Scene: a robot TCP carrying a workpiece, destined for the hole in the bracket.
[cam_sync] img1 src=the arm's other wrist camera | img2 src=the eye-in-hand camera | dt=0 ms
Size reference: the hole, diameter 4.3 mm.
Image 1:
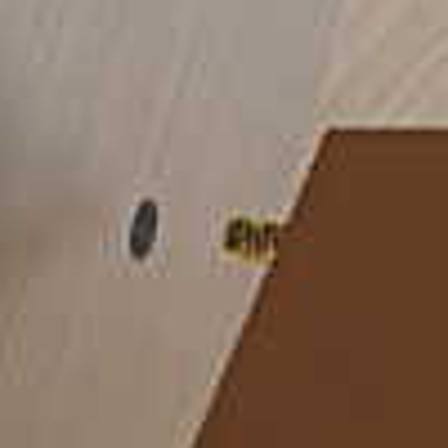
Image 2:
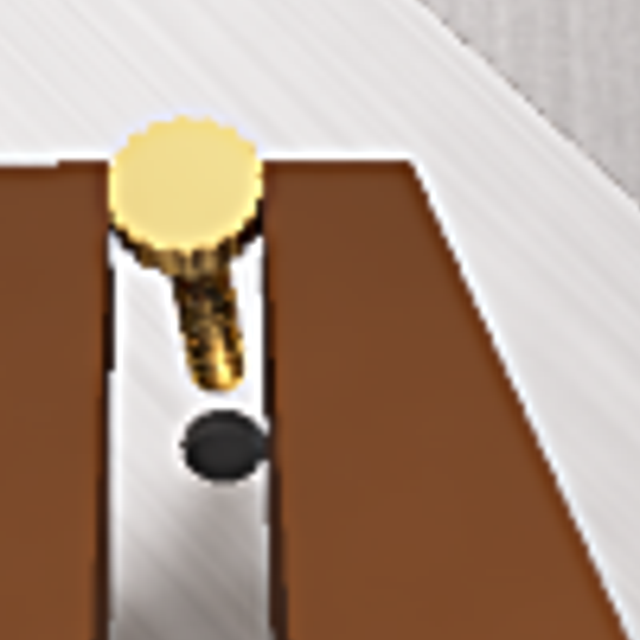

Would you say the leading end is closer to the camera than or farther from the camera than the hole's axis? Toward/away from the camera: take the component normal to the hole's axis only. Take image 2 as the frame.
farther
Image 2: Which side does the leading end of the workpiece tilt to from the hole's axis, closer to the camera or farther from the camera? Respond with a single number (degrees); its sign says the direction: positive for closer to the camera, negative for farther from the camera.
-1
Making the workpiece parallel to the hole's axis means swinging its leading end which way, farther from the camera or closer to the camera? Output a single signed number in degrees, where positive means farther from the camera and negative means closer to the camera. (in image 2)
-1
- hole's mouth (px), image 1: [143, 229]
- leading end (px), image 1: [231, 237]
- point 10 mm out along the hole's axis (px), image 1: [282, 259]
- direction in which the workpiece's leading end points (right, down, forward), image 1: [-0.94, -0.14, 0.32]
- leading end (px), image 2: [218, 369]
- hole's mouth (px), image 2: [223, 445]
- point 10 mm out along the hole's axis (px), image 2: [224, 342]
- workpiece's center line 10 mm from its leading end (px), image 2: [198, 261]
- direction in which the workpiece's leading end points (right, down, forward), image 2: [0.08, 0.49, 0.87]
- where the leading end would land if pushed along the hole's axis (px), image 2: [217, 431]
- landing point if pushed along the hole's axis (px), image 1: [148, 219]
